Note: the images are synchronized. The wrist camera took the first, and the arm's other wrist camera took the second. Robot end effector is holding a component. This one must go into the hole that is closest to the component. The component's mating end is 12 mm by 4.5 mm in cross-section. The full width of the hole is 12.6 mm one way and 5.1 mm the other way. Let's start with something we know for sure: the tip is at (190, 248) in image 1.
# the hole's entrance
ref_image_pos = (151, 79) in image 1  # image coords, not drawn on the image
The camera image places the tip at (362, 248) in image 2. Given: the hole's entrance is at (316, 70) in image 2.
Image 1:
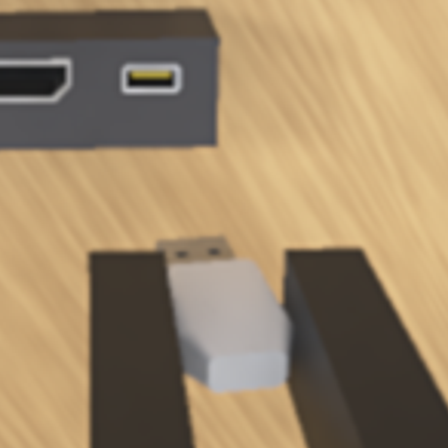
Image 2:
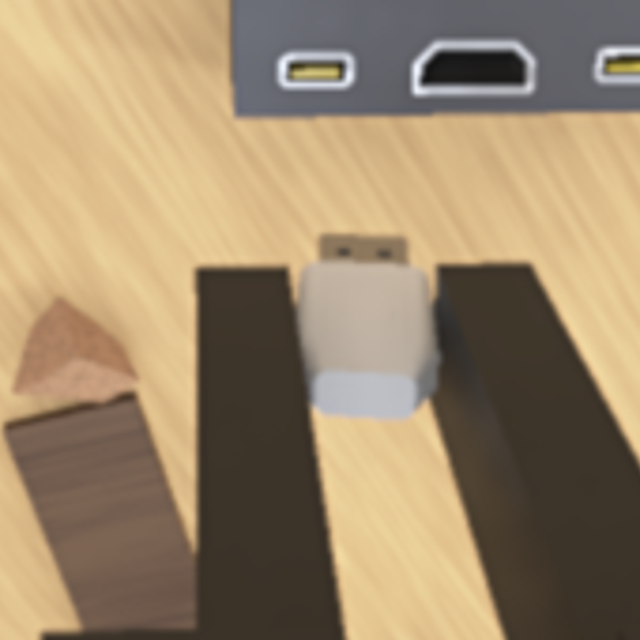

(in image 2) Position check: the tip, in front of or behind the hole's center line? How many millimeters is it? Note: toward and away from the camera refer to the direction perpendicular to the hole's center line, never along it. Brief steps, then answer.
Image 2: tip at (362, 248), hole at (316, 70)
Image 1: tip at (190, 248), hole at (151, 79)
Let g be the gap along the axis, d the offset away from image 2's camera, and s the offset to the right in image 2
s ≈ -0.7 mm
In image 2 it looks 25.3 mm out along the axis: 0.34 g + 0.94 d = 25.3
In image 1 it looks 29.6 mm out along the axis: 0.32 g - 0.94 d + 0.09 s = 29.6
Solving: g = 83.3 mm, d = -3.2 mm
Answer: 3.2 mm in front

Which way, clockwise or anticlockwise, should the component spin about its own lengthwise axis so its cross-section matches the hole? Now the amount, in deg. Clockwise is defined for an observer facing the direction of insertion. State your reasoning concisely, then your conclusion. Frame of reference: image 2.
Across its tip, its midline runs from (318, 246) to (406, 250)
Matched to the hole, that would run from (318, 246) to (406, 250)
So it's rolled about 0°
Answer: 0 degrees

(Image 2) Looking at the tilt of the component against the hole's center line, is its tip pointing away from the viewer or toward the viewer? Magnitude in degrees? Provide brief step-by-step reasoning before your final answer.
If it were straight, the component would be seen about 29° from end-on
It's seen about 27° from end-on
Its rear end leans 29 - 27 = 2° toward the viewer, so its tip points away from the viewer
Answer: 2 degrees away

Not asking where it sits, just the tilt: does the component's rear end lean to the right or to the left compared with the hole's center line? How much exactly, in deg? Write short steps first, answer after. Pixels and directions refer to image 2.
Tip at (362, 248)
30 mm back along its center line: (364, 368)
If it were straight, that would be at (397, 370)
The difference has a component of 31.2 px to the left
At about 8.75 px/mm, that's 31.2 / 8.75 = 3.6 mm
Its rear end leans asin(3.6 / 30) = 7° that way, so its tip points to the right
Answer: 7 degrees left
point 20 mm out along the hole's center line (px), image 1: (156, 106)
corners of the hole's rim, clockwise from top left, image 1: (125, 69), (176, 68), (176, 88), (125, 89)
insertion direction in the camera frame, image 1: [0.02, -0.34, 0.94]
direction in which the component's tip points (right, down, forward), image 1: [-0.11, -0.34, 0.94]
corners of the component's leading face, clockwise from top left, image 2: (319, 231), (407, 235), (406, 264), (318, 261)
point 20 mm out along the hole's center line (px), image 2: (326, 105)
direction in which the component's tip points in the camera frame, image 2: [0.14, -0.33, 0.93]
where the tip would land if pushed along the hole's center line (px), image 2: (308, 57)
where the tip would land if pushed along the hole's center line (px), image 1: (157, 89)
